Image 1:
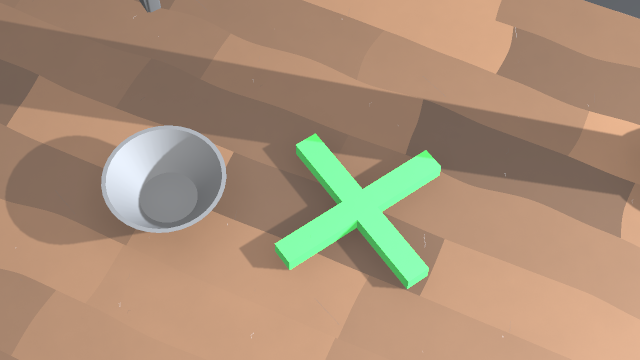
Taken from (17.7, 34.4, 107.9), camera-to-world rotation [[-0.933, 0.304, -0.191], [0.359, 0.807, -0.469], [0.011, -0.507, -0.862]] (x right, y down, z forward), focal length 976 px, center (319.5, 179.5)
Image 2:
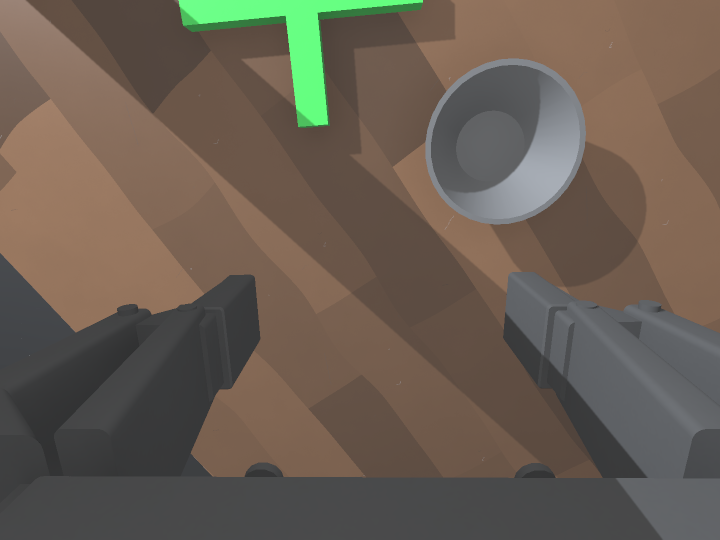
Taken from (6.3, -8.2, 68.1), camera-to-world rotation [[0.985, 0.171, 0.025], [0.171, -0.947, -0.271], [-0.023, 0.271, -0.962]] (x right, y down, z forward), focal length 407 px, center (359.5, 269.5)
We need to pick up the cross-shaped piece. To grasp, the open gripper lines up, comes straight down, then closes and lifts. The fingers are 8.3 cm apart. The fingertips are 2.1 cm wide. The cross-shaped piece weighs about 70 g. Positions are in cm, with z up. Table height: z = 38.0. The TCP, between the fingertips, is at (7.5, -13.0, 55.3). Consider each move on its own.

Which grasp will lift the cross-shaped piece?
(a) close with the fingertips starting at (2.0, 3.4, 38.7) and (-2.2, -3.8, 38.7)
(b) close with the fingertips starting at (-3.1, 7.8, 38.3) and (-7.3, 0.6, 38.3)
(a)
